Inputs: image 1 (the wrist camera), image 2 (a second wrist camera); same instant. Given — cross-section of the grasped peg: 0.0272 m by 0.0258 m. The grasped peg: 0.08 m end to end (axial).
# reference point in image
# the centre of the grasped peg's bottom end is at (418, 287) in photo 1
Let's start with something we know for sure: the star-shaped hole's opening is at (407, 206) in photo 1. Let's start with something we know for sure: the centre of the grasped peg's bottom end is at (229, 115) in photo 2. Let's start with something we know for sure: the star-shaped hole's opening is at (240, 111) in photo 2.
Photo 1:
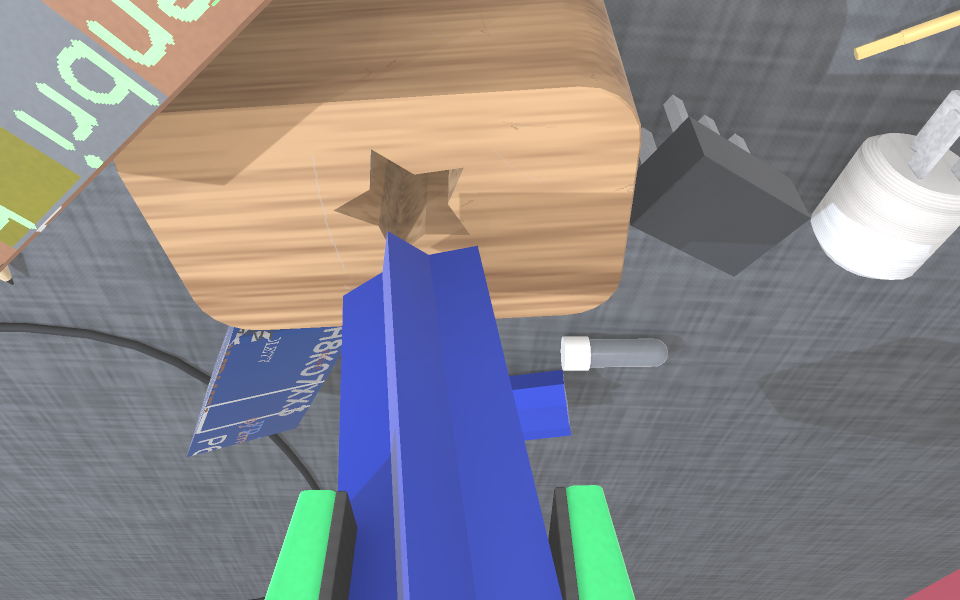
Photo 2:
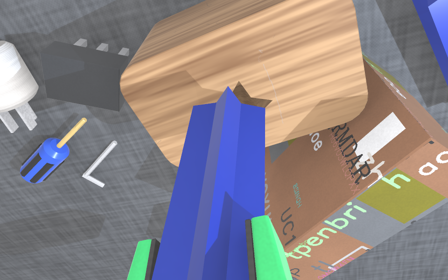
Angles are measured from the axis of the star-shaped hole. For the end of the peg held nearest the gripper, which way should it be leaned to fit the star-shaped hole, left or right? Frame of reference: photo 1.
left
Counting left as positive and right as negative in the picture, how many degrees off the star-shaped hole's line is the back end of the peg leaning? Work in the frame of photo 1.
-6°
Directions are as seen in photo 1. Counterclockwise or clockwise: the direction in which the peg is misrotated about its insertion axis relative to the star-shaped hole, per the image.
clockwise
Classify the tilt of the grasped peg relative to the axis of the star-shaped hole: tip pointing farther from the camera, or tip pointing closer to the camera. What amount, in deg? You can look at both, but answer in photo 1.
farther, 10°
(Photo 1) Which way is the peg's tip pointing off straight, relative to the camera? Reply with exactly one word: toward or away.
away
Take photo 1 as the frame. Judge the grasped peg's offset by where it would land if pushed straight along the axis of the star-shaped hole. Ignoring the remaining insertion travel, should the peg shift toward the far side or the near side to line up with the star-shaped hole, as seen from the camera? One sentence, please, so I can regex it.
It should shift toward the near side.
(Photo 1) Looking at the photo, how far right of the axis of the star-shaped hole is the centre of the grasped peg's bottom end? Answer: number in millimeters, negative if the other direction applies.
3.4
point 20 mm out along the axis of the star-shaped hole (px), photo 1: (400, 281)
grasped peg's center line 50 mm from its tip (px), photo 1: (445, 522)
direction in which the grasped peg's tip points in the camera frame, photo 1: [-0.14, -0.64, 0.76]
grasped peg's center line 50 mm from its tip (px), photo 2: (214, 238)
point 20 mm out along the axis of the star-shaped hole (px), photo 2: (241, 138)
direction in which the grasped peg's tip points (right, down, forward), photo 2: [0.09, -0.74, 0.66]
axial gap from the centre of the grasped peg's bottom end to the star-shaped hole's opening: 14.1 mm
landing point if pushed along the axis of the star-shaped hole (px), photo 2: (229, 97)
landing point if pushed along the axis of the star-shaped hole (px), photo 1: (422, 236)
